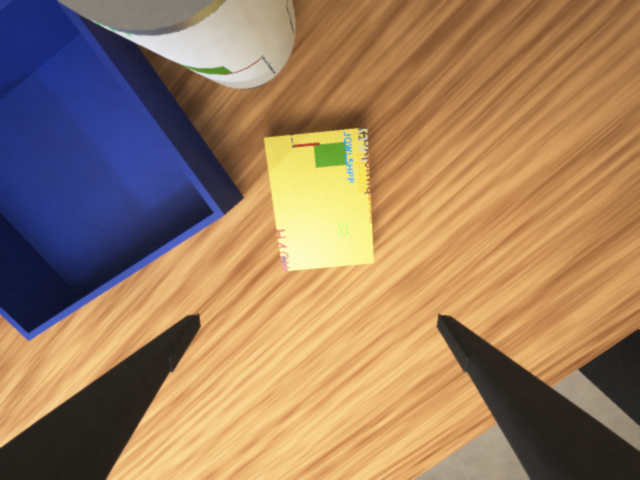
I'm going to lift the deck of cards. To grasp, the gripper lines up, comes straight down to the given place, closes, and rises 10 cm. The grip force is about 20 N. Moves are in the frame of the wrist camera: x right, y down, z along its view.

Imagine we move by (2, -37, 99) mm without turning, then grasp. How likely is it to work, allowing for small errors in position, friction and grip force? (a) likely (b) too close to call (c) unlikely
b
